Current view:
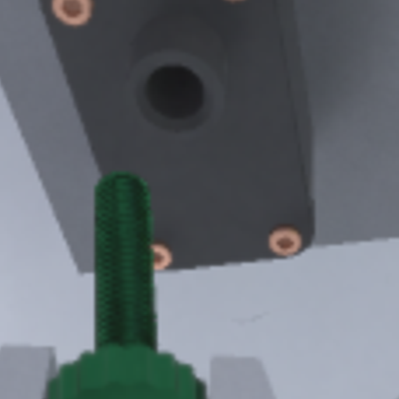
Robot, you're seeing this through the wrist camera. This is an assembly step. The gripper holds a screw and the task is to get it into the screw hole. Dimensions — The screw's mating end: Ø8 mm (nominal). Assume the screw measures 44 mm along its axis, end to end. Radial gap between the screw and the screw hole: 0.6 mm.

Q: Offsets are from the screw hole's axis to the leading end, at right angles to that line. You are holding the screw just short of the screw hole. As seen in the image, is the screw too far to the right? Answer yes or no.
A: No
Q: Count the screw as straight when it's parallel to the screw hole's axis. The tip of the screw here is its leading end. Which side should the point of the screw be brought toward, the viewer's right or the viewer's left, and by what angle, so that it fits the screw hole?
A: The viewer's right, 7°
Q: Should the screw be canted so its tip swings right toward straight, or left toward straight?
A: Right
